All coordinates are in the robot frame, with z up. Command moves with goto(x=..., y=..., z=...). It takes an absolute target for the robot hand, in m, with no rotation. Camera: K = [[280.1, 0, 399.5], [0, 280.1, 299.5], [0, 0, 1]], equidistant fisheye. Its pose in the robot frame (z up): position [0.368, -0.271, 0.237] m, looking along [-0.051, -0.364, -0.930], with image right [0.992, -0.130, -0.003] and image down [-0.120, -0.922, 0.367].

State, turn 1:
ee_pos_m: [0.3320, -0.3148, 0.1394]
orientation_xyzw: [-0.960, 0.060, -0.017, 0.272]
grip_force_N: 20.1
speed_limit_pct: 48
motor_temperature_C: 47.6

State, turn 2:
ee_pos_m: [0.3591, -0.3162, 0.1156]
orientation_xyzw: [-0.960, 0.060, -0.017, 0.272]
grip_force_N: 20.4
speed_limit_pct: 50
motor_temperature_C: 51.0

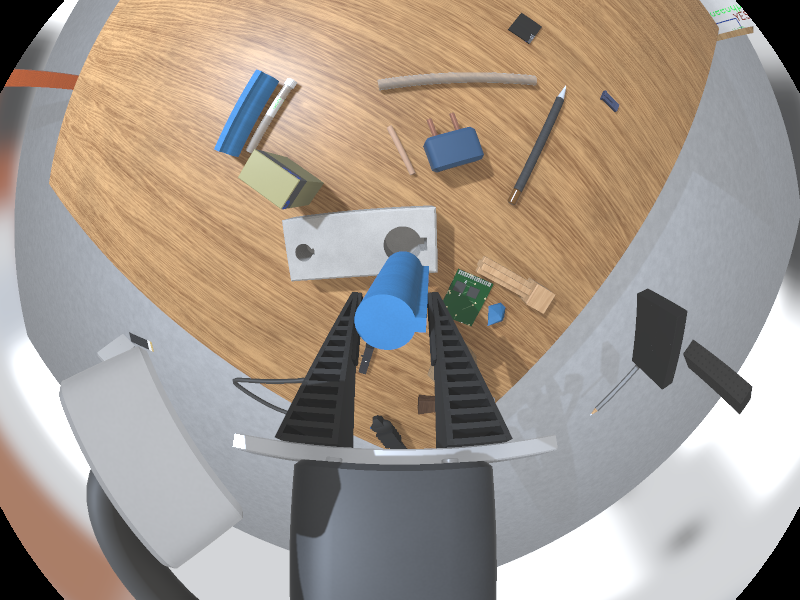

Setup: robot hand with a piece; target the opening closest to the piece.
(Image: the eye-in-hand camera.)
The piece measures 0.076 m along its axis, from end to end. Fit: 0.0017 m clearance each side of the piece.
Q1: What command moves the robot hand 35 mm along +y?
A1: goto(x=0.3591, y=-0.2812, z=0.1156)
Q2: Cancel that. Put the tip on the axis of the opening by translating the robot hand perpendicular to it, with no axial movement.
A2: goto(x=0.3602, y=-0.3054, z=0.1156)
